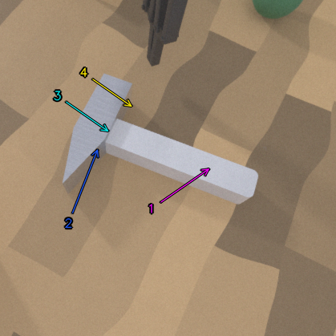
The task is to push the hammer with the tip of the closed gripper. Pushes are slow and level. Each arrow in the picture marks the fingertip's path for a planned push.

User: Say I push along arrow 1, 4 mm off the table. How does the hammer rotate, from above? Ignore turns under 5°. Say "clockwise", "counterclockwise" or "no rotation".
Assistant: counterclockwise

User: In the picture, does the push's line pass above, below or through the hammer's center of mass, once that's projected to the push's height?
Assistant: Below it

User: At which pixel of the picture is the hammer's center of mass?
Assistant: [104, 127]

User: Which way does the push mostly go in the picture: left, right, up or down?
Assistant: right

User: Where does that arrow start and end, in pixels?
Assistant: From [160, 202] to [208, 169]
